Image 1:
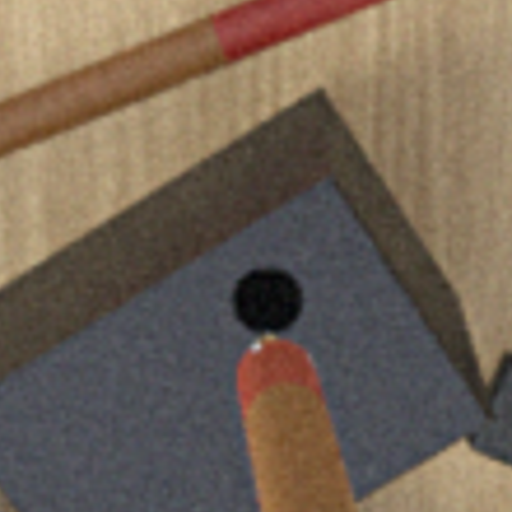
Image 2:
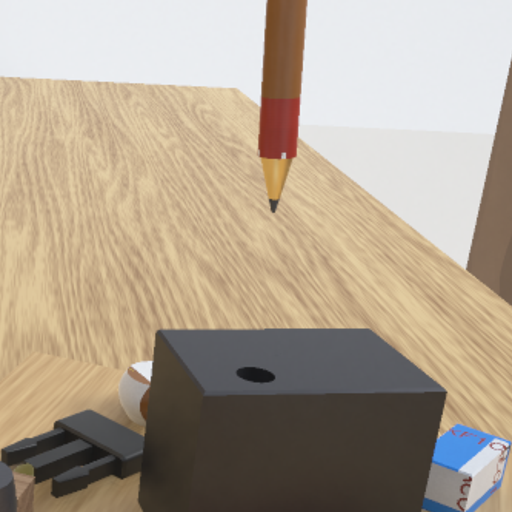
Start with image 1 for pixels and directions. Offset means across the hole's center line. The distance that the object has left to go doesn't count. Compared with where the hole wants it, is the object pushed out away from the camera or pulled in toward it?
Pulled in
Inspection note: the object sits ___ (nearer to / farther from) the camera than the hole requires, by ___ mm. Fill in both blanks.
Nearer to, 12 mm
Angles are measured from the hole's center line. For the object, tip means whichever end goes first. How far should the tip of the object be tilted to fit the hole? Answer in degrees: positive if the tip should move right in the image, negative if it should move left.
+4°
